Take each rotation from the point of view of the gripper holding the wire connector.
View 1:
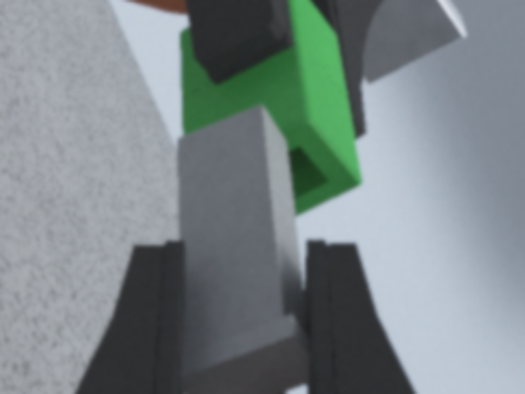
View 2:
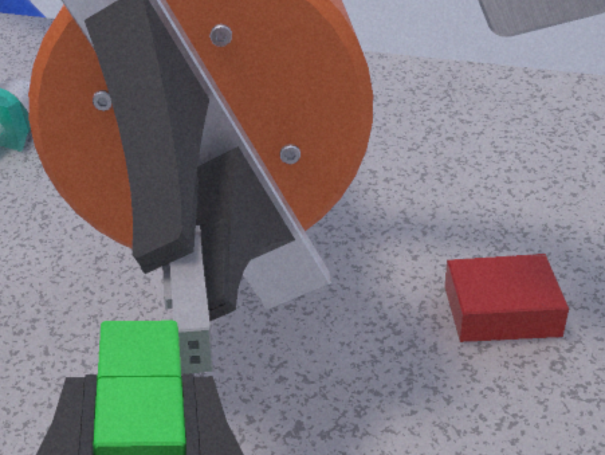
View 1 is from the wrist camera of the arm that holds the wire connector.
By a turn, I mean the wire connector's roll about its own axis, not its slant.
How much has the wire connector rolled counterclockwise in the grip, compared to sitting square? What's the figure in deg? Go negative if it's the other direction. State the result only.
+26
